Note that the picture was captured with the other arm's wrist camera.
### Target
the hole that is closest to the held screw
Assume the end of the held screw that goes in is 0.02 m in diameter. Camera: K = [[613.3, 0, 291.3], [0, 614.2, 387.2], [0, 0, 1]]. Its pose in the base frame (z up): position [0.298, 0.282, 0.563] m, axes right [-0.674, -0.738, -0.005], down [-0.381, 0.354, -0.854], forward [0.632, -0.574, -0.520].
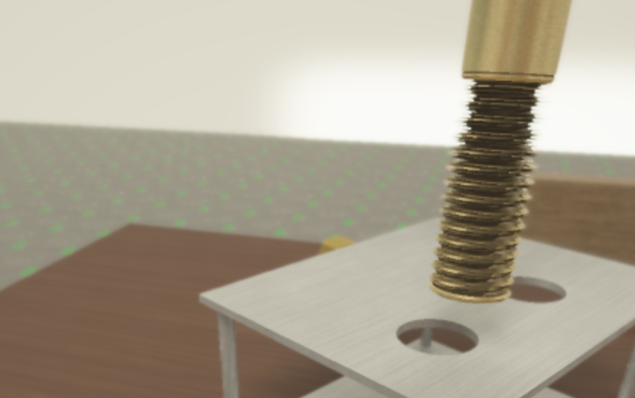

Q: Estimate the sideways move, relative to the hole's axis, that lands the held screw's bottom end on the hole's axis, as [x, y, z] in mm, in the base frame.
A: [6.9, 0.5, 0.0]

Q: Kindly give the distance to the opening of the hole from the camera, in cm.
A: 16.7 cm

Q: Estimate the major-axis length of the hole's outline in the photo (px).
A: 83 px

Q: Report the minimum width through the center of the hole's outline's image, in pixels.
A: 36 px

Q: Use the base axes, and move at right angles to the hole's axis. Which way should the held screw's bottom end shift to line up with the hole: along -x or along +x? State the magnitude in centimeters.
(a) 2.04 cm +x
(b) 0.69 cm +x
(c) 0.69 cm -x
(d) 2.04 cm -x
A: b

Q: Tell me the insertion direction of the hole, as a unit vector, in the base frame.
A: [0.00, 0.00, -1.00]

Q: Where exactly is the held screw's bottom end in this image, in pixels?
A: (468, 292)

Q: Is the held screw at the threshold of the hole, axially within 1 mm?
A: No

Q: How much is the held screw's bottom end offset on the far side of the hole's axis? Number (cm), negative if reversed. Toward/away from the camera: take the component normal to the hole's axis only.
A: -0.32

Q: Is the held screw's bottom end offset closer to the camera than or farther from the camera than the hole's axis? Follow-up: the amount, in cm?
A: Closer, 0.32 cm

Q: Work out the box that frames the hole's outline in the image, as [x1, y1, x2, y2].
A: [396, 318, 478, 355]

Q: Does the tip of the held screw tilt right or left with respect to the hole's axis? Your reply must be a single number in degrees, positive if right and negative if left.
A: -2

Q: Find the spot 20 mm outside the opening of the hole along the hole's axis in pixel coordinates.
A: (446, 263)

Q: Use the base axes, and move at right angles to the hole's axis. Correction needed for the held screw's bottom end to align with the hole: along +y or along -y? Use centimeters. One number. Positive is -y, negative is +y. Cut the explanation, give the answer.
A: -0.05

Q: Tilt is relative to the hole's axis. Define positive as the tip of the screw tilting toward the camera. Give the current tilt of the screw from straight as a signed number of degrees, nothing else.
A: 5

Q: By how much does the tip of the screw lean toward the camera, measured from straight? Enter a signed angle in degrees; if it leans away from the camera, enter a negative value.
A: 5°

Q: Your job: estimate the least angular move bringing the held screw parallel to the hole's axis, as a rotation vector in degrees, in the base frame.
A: [-5, -2, 0]

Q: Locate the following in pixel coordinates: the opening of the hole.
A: (436, 336)

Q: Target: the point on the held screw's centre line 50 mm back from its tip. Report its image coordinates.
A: (510, 60)

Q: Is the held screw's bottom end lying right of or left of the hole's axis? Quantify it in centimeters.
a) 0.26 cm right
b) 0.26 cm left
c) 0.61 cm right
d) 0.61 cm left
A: c

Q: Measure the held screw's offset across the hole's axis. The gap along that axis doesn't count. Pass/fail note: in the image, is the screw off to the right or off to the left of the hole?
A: Off to the right

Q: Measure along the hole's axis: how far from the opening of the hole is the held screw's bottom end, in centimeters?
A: 1.43 cm
